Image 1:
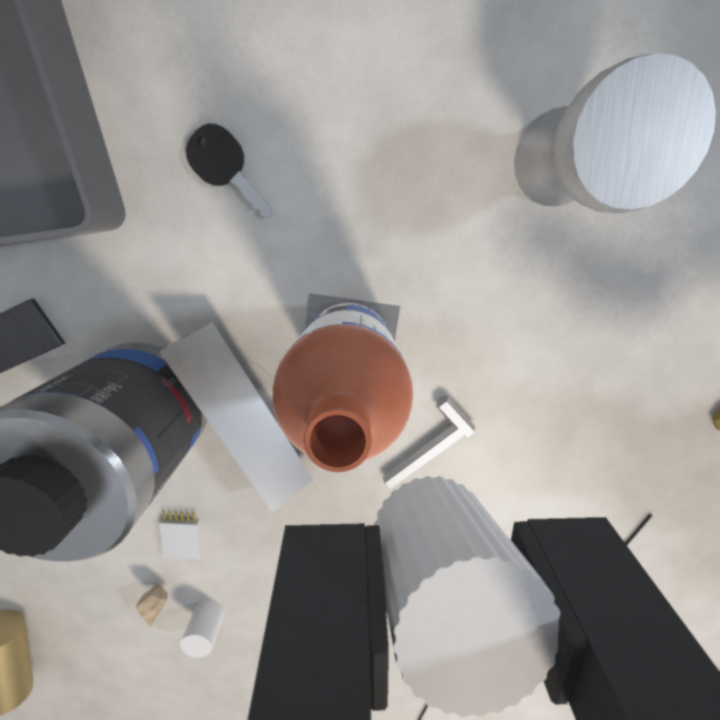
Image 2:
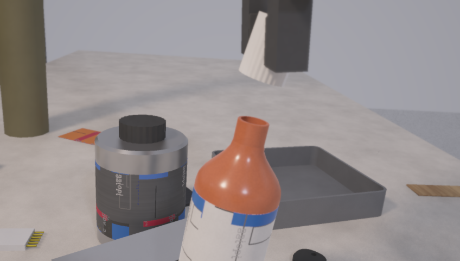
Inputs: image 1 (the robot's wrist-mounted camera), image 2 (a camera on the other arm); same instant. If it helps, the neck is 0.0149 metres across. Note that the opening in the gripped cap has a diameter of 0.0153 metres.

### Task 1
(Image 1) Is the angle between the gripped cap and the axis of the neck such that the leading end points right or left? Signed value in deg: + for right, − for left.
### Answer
-4

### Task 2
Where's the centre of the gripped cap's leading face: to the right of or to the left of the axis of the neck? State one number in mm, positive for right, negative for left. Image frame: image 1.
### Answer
15.8

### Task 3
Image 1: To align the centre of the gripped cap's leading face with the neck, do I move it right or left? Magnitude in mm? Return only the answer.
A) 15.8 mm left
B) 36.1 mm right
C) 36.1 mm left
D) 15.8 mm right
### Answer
A

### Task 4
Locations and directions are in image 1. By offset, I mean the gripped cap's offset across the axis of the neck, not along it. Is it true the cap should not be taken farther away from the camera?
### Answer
Yes

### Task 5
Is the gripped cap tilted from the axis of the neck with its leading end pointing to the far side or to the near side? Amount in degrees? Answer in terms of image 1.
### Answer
far side, 6°

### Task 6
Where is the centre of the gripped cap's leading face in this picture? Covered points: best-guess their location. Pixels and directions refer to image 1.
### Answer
(430, 531)

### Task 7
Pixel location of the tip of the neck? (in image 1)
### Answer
(337, 441)

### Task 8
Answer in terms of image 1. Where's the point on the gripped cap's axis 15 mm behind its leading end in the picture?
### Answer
(456, 588)

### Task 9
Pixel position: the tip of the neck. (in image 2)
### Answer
(253, 120)

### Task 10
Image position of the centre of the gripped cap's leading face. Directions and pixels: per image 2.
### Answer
(261, 77)

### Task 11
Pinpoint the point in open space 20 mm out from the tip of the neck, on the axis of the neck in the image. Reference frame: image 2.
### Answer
(263, 77)

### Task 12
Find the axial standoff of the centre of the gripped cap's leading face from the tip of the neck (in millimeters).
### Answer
22.2 mm

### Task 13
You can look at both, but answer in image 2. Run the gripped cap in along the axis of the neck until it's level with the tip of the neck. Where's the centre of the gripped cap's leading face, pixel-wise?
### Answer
(249, 129)

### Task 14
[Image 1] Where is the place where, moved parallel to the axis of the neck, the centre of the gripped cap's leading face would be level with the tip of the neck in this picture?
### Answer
(412, 469)
